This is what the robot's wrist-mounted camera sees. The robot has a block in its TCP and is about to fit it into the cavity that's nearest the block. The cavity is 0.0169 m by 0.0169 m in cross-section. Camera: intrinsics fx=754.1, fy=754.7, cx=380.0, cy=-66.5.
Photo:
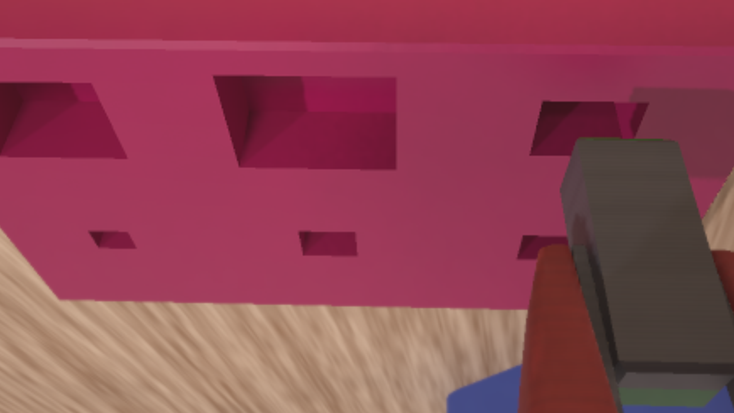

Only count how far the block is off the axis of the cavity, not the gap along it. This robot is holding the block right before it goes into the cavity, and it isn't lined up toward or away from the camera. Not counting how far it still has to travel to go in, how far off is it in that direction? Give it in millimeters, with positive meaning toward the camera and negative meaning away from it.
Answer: +8.4 mm
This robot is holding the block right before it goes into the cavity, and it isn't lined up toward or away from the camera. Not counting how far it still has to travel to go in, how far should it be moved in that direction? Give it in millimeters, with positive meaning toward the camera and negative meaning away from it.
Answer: -8.4 mm
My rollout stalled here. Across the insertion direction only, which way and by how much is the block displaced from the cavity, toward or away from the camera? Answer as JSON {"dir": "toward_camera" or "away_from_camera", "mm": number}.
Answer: {"dir": "toward_camera", "mm": 8.4}
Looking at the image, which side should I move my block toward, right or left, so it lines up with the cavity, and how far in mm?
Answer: Left, 3.3 mm
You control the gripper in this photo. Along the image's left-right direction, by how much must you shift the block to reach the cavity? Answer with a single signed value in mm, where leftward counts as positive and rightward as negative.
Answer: +3.3 mm
